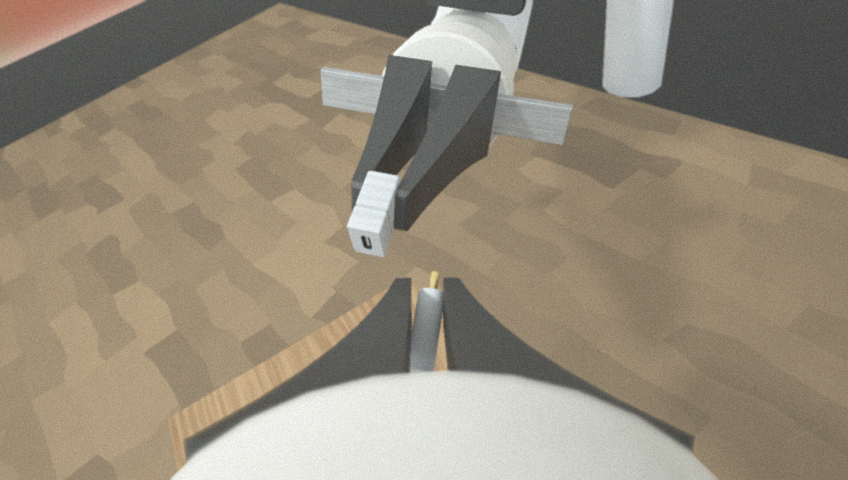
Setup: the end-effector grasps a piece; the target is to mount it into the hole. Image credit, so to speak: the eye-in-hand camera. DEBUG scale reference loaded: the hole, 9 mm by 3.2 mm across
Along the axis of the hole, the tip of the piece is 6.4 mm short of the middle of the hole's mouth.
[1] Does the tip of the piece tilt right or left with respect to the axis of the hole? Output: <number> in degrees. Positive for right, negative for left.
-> -5
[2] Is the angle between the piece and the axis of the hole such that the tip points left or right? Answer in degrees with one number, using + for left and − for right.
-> +5
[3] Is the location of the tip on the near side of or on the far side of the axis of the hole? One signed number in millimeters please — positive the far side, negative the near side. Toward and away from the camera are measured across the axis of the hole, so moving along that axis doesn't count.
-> -4
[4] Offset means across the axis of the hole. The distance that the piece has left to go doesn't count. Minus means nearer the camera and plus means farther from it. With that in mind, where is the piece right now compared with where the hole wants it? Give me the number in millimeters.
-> -4 mm
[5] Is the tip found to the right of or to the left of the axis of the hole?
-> Right
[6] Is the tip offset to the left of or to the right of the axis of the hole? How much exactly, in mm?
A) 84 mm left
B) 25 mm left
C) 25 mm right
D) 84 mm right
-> C
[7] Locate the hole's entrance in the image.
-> (366, 242)
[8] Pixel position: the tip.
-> (434, 276)
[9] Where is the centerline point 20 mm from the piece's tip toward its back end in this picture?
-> (425, 336)
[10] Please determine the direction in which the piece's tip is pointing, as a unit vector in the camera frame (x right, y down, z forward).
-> [0.16, -0.87, 0.47]
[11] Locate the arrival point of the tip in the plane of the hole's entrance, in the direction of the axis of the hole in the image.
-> (439, 259)
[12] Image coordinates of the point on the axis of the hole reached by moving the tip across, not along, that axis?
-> (360, 259)
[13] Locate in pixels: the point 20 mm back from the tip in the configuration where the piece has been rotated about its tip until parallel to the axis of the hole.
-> (419, 334)
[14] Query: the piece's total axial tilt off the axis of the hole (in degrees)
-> 5 degrees
